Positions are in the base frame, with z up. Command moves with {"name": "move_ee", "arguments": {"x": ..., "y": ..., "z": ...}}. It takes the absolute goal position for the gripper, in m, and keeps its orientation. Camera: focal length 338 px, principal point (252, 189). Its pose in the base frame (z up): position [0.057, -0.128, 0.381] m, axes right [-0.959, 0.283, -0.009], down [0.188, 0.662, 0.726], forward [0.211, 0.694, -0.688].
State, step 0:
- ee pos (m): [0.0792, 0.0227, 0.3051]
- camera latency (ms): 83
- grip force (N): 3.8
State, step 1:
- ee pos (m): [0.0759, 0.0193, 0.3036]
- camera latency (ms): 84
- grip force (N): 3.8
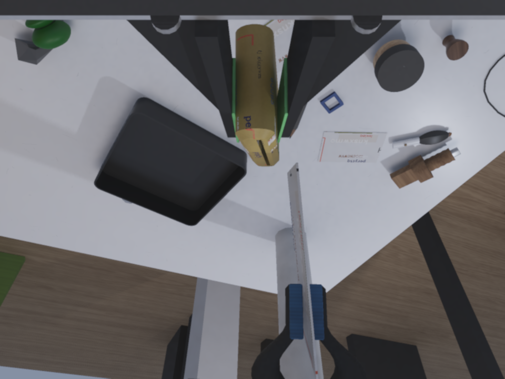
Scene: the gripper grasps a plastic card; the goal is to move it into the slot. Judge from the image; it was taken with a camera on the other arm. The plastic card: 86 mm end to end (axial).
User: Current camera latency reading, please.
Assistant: 84 ms
